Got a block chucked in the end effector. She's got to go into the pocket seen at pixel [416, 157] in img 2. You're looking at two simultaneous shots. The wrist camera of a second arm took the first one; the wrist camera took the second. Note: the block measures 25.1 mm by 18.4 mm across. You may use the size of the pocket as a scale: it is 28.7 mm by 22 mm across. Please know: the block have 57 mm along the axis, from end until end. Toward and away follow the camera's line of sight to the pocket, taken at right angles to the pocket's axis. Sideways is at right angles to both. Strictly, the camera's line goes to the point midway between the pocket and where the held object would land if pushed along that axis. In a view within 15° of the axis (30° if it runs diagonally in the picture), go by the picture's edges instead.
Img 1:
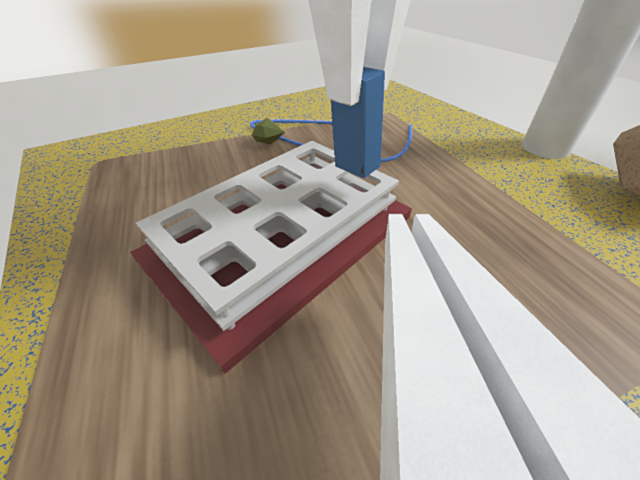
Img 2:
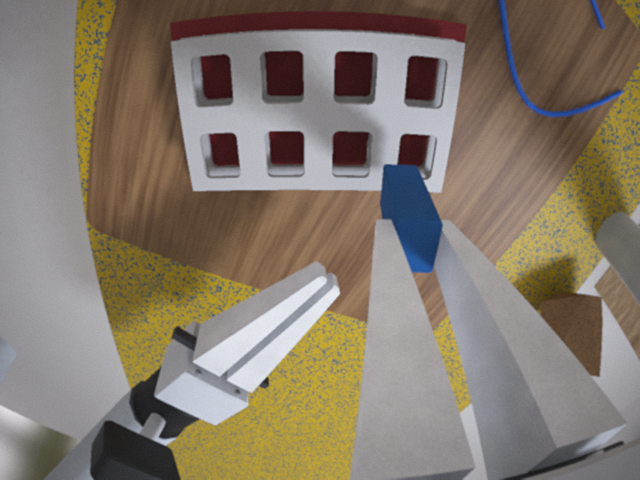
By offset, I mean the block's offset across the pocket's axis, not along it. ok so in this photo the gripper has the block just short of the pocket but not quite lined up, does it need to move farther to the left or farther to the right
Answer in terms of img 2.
farther to the right

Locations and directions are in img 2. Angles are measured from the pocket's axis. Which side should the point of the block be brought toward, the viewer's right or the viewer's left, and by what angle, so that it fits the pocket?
The viewer's left, 2°

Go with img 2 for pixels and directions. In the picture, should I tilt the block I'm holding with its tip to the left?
Yes

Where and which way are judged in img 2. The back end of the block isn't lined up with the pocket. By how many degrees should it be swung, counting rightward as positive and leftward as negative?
+2°

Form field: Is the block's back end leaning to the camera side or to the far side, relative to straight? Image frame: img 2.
The back end leans 4° to the camera side.

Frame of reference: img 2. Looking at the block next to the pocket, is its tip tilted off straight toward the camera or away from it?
Its tip is tilted off away from the camera.
